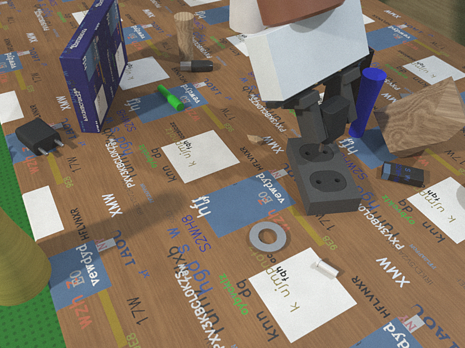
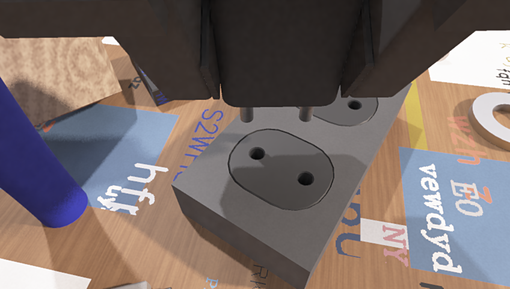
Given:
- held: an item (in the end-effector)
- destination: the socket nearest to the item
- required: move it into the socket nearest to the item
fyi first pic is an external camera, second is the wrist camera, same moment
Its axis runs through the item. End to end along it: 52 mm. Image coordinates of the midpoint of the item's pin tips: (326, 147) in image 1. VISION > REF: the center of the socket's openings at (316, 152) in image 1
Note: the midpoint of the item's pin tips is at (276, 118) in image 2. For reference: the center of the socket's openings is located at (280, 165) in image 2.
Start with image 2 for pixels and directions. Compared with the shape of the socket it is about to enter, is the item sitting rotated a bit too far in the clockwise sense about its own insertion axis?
No

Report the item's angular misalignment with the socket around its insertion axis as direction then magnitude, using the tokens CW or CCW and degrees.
CCW 34

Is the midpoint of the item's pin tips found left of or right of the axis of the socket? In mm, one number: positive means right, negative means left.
-2.4

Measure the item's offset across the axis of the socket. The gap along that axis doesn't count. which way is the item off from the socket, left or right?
left

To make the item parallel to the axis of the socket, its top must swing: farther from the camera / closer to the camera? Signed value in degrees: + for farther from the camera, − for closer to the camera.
4

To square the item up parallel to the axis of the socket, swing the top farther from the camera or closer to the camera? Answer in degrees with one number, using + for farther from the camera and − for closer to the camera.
4

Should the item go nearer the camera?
Yes
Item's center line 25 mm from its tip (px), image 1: (330, 127)
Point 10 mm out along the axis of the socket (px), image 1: (318, 145)
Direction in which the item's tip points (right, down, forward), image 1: [0.02, 0.73, 0.68]
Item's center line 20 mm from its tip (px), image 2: (279, 71)
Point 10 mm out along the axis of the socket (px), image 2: (281, 146)
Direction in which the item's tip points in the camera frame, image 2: [0.01, 0.58, 0.81]
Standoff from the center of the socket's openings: 13.3 mm
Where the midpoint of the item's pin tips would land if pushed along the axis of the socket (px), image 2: (274, 144)
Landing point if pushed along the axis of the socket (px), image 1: (324, 156)
